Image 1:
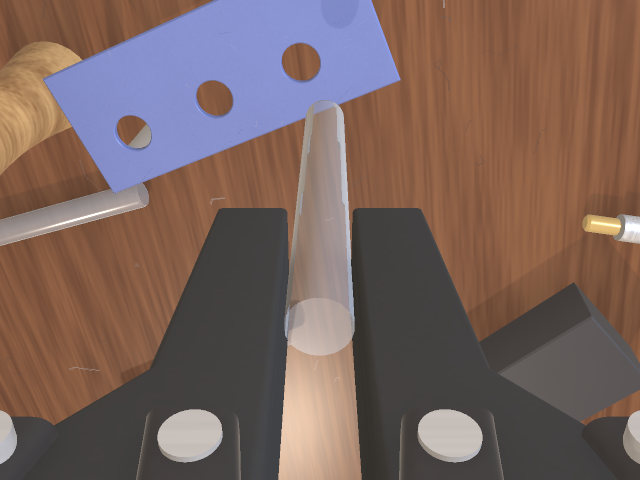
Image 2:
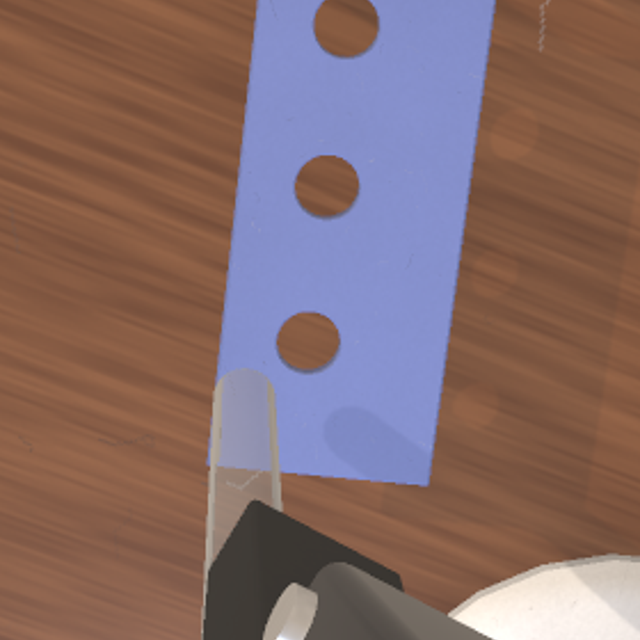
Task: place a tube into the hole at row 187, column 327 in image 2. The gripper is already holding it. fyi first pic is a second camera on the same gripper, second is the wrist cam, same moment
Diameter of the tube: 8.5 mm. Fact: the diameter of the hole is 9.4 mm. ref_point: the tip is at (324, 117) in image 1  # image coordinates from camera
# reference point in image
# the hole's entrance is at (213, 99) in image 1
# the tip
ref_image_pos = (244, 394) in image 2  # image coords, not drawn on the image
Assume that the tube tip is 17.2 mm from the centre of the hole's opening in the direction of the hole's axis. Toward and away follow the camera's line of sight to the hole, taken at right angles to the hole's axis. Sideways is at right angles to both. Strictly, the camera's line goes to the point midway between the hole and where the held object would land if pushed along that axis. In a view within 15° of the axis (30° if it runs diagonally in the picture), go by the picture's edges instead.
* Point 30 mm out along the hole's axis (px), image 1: (185, 142)
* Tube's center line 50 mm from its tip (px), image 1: (322, 219)
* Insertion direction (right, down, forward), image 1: [0.05, -0.49, 0.87]
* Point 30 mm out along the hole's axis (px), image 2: (344, 232)
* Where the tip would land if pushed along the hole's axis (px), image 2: (242, 357)
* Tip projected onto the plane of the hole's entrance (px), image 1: (328, 94)
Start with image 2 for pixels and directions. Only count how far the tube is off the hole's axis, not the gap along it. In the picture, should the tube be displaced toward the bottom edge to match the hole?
No
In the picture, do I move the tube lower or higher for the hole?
Move it higher in the picture.
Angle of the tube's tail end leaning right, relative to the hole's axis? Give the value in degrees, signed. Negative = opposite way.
-0.7
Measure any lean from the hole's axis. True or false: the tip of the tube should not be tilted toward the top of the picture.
True
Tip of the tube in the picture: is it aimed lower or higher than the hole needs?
higher
